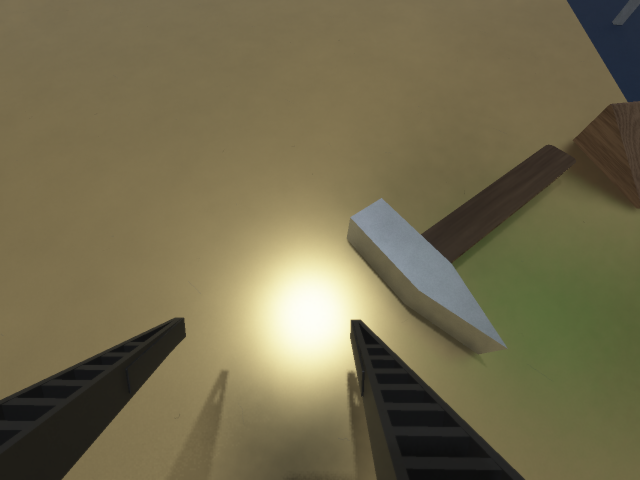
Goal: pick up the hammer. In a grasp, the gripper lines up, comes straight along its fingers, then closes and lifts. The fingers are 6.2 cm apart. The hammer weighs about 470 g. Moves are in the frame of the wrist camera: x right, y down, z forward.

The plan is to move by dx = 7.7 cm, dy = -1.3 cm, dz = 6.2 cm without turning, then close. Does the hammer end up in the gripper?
Yes.

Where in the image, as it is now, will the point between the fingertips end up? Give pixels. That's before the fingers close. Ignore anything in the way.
(412, 272)

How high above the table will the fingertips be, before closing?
0.9 cm

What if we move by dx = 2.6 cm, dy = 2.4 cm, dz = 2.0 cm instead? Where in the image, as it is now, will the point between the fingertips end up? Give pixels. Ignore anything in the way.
(334, 364)

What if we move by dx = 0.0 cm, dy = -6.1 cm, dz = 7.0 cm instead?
(289, 196)

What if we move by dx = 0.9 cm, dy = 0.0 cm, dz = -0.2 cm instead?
(292, 329)

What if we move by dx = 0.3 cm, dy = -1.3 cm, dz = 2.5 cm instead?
(285, 281)

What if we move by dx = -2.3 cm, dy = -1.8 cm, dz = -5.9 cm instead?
(17, 347)

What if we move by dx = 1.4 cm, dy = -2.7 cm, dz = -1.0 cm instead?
(304, 256)

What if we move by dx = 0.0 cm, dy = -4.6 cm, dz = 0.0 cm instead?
(267, 205)
